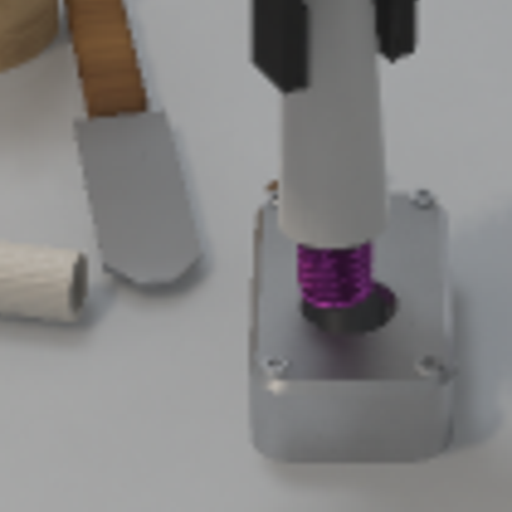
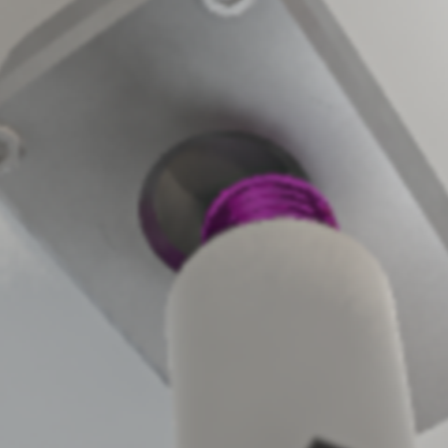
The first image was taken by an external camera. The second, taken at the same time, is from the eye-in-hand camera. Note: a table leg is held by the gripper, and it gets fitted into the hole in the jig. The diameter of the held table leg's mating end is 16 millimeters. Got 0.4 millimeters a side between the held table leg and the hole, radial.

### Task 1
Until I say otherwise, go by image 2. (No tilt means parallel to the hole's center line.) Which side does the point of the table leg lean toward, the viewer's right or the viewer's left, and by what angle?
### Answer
The viewer's left, 2°
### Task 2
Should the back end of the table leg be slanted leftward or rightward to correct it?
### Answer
It should be slanted leftward.
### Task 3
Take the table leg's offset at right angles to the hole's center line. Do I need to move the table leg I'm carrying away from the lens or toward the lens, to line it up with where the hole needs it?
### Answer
I need to move it toward the lens.
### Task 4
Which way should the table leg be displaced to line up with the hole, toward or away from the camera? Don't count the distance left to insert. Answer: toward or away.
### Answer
toward
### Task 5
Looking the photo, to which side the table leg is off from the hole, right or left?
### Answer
Right
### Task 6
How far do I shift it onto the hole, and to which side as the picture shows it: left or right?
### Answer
5 mm to the left
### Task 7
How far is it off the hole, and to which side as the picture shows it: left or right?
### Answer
5 mm to the right
